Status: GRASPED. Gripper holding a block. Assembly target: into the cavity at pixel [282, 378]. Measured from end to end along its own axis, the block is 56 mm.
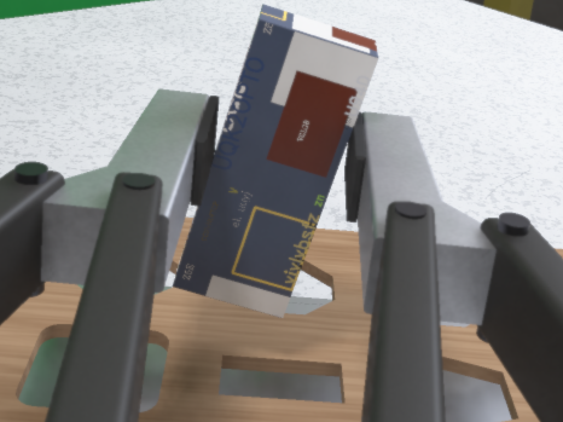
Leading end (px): x=230, y=288
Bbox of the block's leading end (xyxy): [171, 259, 284, 318]
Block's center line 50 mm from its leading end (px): x=308, y=61
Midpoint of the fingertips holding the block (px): x=282, y=133
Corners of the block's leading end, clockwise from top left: x=179, y=259, x=284, y=289, x=282, y=318, x=171, y=287
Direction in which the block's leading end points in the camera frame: [-0.32, 0.90, 0.30]
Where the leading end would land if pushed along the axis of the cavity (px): x=224, y=343
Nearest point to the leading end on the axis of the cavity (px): x=289, y=321
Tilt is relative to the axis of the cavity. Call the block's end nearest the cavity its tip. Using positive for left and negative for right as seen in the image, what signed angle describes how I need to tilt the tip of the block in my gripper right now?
-12°
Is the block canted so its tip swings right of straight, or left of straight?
Left
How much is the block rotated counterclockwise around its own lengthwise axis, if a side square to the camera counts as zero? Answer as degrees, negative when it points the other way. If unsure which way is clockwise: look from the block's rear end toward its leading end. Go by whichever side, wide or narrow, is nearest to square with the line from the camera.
+5
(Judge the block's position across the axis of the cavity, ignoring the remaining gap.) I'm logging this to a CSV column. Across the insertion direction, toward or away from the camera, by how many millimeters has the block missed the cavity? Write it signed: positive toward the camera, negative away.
-10
